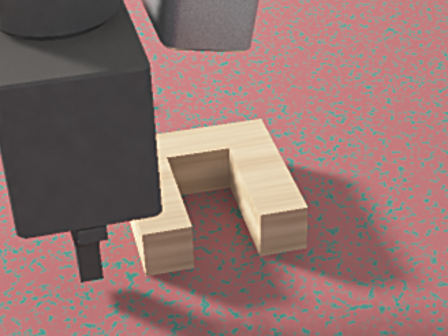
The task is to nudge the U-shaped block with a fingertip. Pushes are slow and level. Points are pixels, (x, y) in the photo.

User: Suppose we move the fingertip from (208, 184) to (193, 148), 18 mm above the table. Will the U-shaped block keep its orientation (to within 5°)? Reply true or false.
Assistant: true
